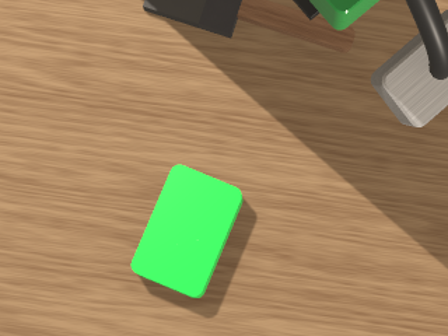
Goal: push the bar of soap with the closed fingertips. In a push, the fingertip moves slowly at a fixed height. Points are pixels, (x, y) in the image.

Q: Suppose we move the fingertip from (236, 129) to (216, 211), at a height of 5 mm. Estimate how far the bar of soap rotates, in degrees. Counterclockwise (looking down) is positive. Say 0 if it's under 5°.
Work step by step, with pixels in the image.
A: In the image, it goes mostly down.
The center of mass is at (187, 232).
The push's line passes right of the center of mass.
Pushing down, right of the center of mass, turns it clockwise.
Answer: -14
